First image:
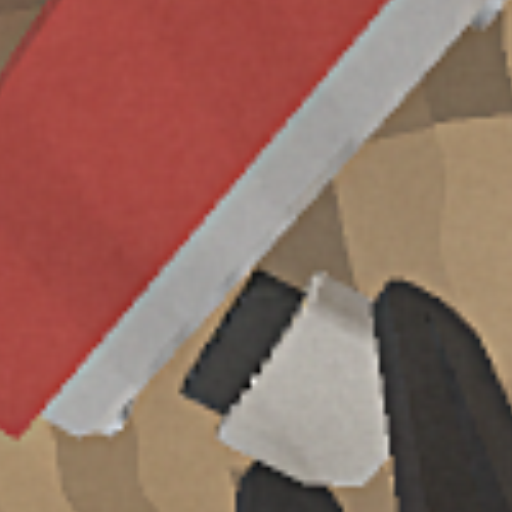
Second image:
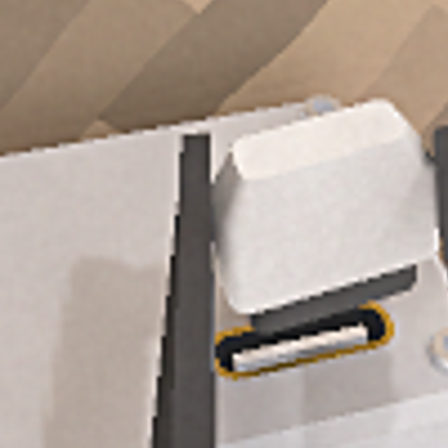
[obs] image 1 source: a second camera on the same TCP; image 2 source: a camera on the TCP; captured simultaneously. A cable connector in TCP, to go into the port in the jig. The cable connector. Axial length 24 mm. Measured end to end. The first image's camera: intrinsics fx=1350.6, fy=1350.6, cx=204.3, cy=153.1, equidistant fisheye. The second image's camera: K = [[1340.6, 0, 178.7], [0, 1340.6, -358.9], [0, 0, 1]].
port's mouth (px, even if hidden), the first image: [194, 288]
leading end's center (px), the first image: [216, 332]
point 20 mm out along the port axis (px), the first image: [340, 378]
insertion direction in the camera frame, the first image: [-0.83, -0.53, -0.17]
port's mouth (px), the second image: [301, 339]
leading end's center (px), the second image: [332, 297]
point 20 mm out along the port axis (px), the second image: [307, 197]
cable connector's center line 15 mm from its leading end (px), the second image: [323, 201]
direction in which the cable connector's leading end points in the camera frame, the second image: [0.11, 0.90, 0.43]
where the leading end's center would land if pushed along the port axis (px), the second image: [330, 333]
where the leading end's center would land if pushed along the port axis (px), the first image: [177, 308]
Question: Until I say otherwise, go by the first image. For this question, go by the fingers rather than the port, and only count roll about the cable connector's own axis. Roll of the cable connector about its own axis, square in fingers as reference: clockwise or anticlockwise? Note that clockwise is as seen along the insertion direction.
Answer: anticlockwise
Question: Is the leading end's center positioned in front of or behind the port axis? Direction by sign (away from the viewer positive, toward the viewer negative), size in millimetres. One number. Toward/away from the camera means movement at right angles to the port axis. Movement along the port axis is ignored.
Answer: 2.1
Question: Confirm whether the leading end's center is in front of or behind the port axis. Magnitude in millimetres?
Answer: 2.1 mm behind
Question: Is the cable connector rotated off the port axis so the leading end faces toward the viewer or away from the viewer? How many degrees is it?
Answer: 8.0° away
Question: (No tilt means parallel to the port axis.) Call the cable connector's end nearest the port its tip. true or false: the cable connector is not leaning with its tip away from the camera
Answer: false
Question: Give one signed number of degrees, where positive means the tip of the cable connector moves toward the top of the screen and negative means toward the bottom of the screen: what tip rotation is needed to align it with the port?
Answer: 3.8
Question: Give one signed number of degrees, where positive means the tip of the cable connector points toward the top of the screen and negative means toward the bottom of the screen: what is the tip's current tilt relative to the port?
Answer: -3.8
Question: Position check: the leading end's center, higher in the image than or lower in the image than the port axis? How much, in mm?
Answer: 2.8 mm lower
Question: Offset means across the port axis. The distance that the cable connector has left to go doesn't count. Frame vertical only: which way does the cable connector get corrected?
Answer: Toward the top
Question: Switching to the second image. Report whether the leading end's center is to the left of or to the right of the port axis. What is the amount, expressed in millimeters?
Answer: 3.3 mm right
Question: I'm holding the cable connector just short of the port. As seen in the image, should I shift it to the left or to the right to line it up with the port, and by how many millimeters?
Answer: To the left, 3.3 mm
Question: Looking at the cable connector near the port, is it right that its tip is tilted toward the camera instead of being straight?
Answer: No
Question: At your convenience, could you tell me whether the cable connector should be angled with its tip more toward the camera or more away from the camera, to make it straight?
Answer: Toward
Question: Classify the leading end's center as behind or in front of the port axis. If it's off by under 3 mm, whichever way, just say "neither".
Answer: neither
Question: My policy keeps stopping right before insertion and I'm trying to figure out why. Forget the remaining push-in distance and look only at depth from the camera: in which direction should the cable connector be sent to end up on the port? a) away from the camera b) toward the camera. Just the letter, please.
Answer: b
